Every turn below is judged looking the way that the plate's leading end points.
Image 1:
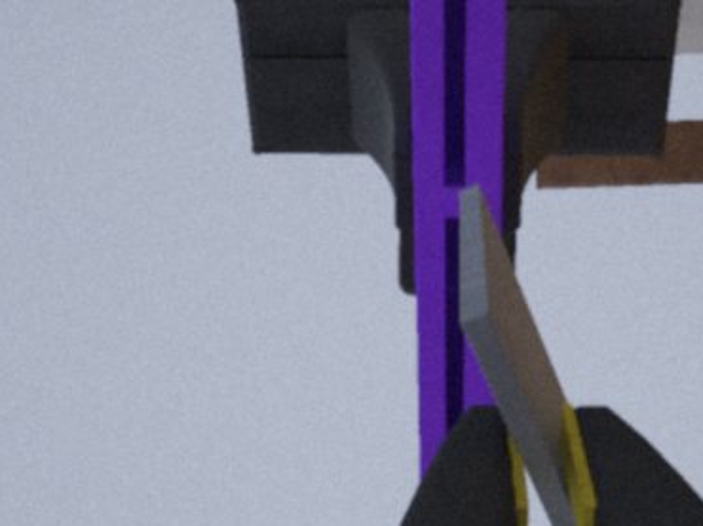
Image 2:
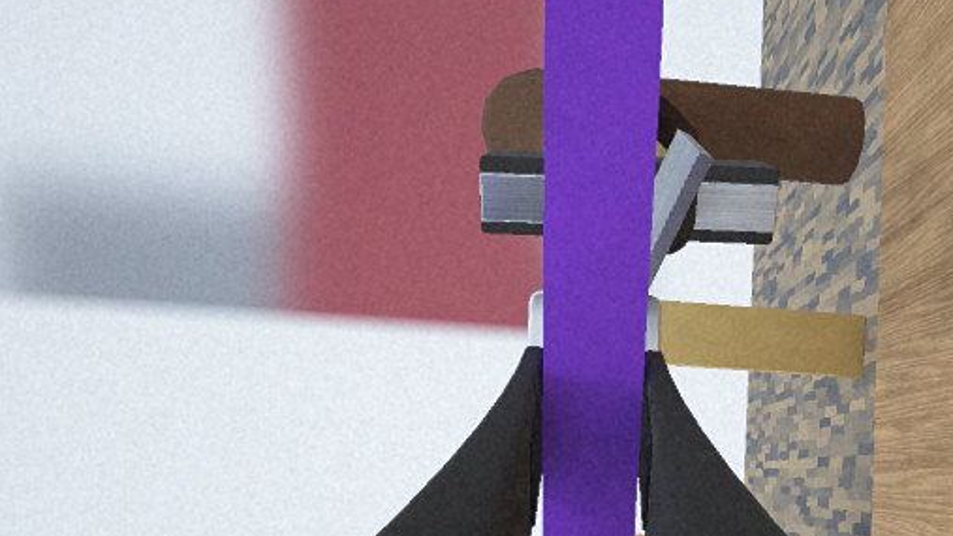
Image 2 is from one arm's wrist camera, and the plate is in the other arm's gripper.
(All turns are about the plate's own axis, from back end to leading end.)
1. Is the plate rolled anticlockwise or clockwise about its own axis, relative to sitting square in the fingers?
anticlockwise
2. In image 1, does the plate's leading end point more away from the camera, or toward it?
away
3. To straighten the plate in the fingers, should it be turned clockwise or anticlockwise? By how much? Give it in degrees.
clockwise, 22.8 deg
